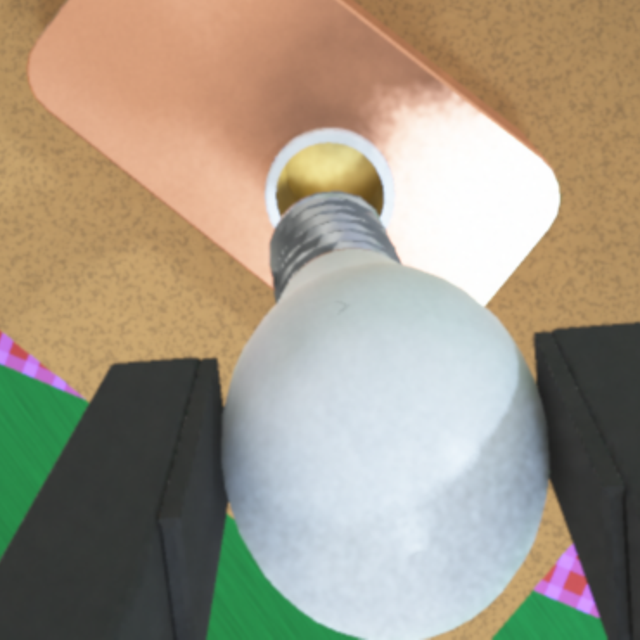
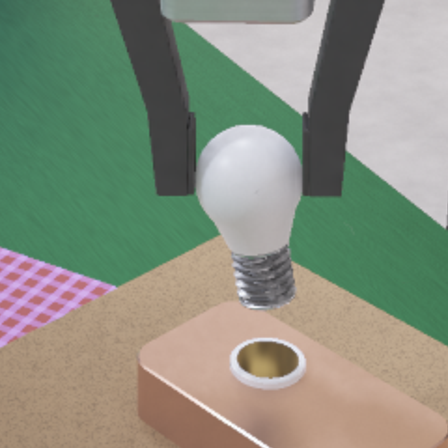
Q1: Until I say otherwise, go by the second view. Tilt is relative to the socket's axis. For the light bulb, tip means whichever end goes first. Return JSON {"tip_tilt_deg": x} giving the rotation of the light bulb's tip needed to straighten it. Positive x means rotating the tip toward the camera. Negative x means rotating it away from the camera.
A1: {"tip_tilt_deg": -8}
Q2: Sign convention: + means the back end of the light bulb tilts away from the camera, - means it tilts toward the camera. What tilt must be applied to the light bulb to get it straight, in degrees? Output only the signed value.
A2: -8
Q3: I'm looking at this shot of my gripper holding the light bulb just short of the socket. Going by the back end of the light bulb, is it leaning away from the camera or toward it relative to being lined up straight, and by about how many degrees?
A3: Away from the camera, 8°
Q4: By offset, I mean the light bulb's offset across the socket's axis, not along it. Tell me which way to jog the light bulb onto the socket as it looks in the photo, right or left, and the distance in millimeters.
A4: Right, 0.6 millimeters
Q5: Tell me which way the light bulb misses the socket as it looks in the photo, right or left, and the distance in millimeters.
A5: Left, 0.6 millimeters
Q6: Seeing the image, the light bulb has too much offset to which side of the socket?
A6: The left
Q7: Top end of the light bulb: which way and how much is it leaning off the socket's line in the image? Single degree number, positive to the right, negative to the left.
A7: -10°
